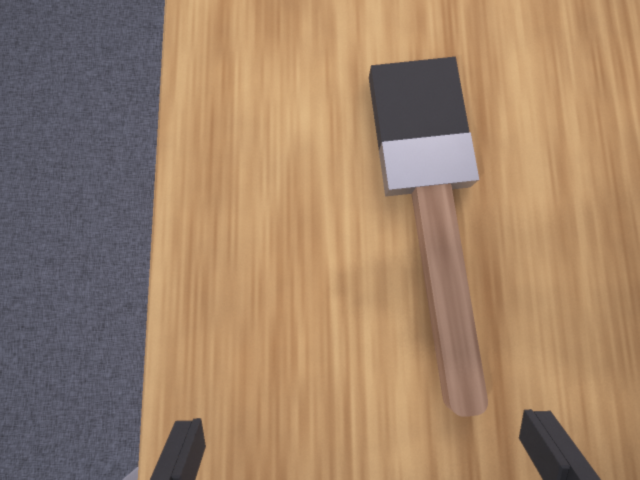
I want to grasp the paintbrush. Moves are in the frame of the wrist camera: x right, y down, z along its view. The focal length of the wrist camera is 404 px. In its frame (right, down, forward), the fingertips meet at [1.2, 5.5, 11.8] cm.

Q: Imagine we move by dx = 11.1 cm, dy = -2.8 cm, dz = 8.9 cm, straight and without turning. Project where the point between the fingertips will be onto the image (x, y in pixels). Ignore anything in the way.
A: [561, 291]

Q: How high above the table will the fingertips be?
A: 0.4 cm

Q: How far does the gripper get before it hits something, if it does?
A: About 12.7 cm

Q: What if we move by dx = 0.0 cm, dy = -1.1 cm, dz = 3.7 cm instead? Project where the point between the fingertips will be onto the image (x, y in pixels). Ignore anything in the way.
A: [351, 353]

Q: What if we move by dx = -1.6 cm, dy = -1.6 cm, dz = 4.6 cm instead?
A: [309, 334]
